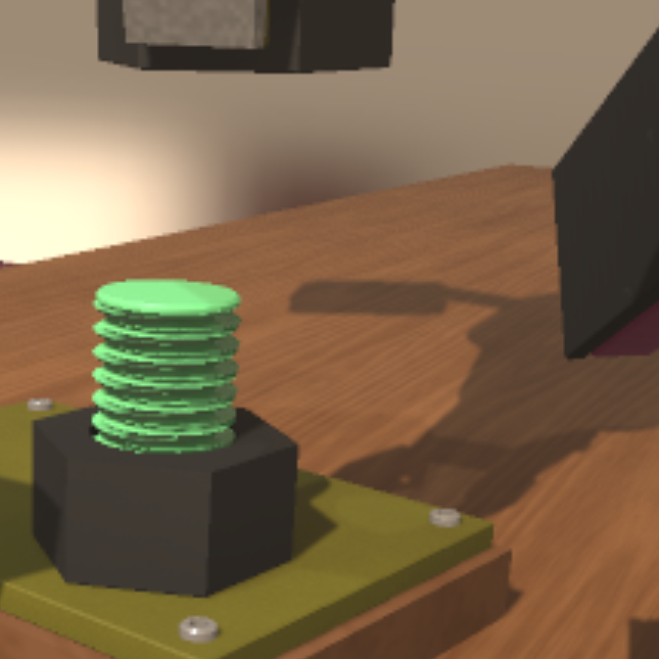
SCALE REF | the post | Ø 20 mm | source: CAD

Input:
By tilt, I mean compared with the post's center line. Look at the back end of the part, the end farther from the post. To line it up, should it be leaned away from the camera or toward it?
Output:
Away
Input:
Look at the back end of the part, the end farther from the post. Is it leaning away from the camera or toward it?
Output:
Toward it
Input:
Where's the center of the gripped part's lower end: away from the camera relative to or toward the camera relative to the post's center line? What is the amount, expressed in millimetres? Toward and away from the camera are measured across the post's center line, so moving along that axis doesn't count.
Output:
Hard to tell from this view: probably between 7 mm toward and 3 mm away. A closer look or another angle would help.
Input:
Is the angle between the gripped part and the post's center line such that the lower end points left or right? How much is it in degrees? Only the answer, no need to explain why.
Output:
Right, 2°
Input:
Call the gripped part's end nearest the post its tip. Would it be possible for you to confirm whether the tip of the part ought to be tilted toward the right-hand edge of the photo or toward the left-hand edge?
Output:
It ought to be tilted toward the left-hand edge.
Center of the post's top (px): [168, 291]
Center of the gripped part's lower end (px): [241, 64]
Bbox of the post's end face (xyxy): [100, 279, 237, 304]
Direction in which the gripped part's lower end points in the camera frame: [-0.01, 0.94, 0.33]
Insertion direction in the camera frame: [-0.04, 0.96, 0.29]
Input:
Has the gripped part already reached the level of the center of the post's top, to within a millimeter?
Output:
No
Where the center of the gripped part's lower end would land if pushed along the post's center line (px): [230, 297]
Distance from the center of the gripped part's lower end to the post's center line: 8 mm
